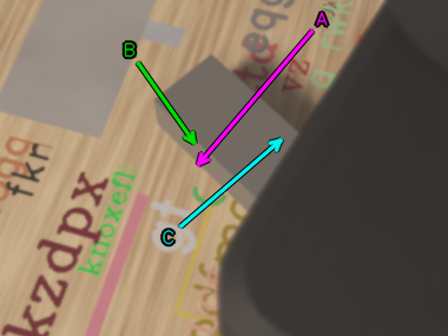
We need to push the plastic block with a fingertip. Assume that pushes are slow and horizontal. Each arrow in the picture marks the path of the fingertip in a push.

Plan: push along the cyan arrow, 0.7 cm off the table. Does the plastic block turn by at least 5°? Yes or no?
Yes
